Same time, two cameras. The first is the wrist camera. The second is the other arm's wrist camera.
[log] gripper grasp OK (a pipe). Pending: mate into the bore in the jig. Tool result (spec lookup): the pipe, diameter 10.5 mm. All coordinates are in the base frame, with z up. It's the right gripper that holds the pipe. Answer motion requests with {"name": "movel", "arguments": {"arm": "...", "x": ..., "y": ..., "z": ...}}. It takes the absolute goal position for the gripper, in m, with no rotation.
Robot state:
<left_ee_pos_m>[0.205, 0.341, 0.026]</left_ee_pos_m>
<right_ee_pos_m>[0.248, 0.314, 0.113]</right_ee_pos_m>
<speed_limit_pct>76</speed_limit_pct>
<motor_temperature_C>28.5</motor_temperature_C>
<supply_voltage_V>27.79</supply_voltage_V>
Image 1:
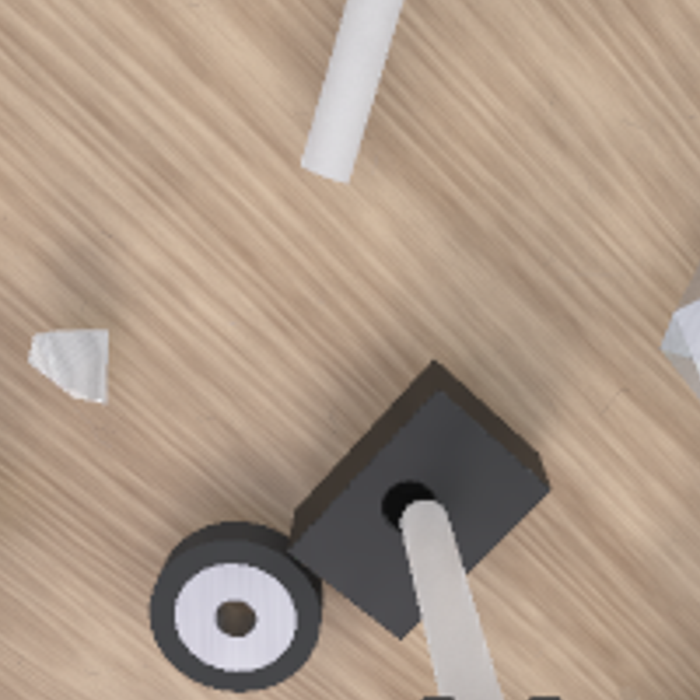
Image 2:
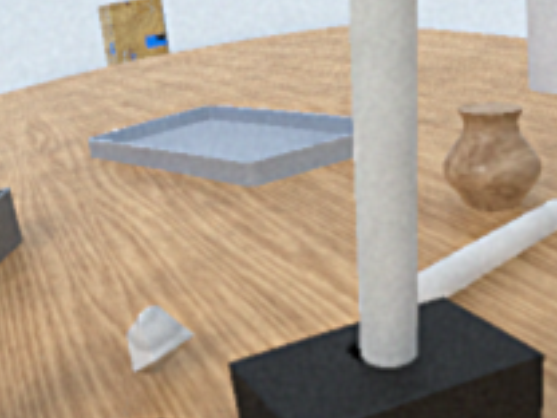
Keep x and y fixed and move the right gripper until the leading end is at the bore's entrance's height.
{"name": "movel", "arguments": {"arm": "right", "x": 0.248, "y": 0.314, "z": 0.112}}
